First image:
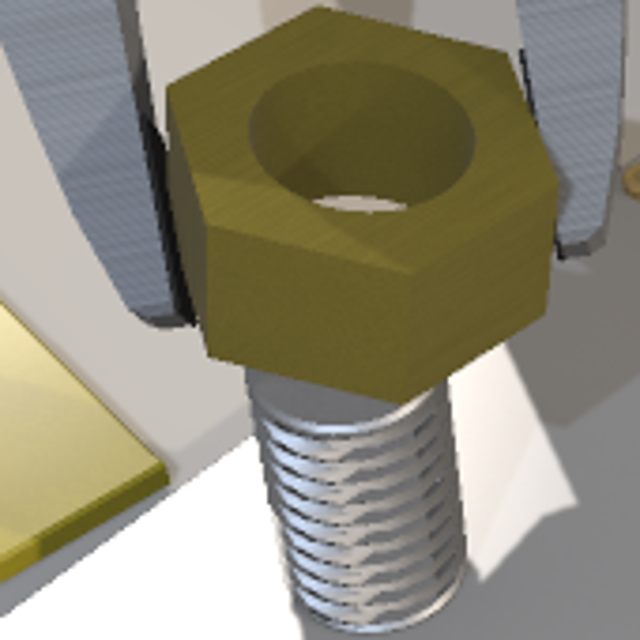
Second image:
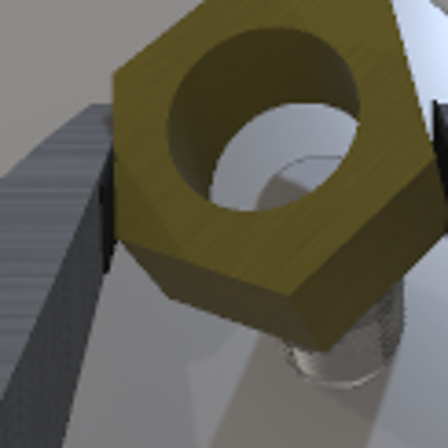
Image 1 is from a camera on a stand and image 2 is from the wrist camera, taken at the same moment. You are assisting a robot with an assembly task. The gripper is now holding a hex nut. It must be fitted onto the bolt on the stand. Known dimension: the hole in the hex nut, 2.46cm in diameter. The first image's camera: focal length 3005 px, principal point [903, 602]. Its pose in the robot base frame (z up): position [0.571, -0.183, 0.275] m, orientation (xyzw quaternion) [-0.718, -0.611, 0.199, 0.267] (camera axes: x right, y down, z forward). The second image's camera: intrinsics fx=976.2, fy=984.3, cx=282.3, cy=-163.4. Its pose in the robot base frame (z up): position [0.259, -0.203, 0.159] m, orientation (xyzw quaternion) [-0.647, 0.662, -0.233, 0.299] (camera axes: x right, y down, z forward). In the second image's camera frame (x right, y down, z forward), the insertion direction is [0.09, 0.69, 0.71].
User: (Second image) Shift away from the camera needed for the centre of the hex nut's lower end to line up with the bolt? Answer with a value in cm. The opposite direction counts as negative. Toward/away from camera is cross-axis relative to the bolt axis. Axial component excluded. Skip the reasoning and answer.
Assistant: -0.05
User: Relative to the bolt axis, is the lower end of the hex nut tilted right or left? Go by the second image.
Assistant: Right
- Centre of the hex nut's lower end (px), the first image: [357, 269]
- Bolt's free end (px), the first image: [344, 357]
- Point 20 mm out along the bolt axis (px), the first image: [325, 235]
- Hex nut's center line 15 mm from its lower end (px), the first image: [361, 171]
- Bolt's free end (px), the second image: [324, 226]
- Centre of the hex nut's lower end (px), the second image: [296, 184]
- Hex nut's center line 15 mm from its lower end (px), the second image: [271, 133]
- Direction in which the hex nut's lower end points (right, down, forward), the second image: [0.22, 0.68, 0.70]
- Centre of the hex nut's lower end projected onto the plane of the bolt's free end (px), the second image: [304, 226]
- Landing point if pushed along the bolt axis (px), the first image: [369, 355]
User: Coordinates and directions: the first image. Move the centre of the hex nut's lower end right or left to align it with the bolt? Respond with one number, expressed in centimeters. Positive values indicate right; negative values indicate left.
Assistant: -0.30
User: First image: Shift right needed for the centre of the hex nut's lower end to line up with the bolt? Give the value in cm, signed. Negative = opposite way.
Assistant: -0.30
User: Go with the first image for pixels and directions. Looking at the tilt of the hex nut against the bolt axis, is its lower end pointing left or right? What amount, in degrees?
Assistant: 7° left
